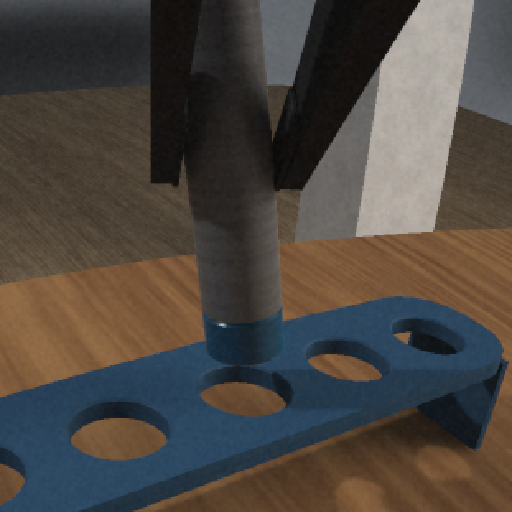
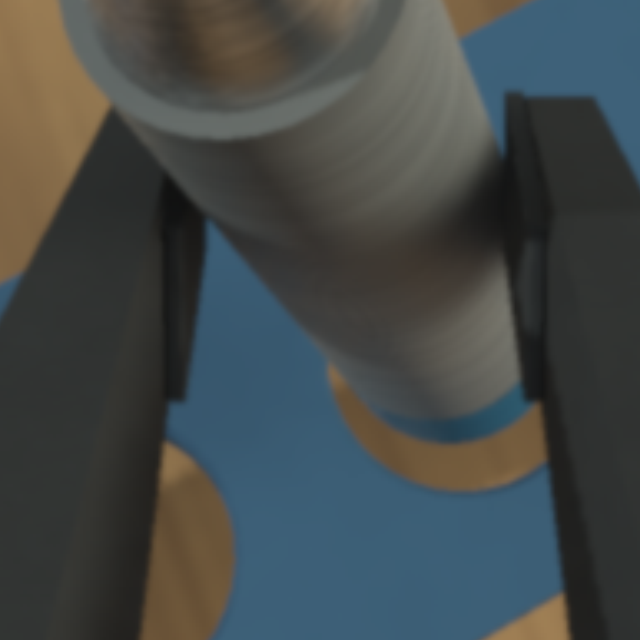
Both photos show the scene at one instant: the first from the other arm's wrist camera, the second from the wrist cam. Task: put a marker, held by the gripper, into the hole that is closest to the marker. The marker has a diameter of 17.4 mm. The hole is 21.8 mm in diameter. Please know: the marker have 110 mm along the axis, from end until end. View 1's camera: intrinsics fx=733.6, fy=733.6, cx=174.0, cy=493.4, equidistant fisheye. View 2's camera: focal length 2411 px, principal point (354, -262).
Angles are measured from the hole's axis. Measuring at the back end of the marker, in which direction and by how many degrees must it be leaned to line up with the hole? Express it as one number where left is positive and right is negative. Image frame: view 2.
-9.5°
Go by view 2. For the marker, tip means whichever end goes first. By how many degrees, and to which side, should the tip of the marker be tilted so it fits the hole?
9.5° to the left
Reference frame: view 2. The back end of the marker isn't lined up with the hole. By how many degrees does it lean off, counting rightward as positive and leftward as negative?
-9.5°
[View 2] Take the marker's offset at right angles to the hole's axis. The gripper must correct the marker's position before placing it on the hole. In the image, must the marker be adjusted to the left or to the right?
To the right
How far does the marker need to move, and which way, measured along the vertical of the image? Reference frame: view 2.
0.6 mm toward the top
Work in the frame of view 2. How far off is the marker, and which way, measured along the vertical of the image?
0.6 mm toward the bottom
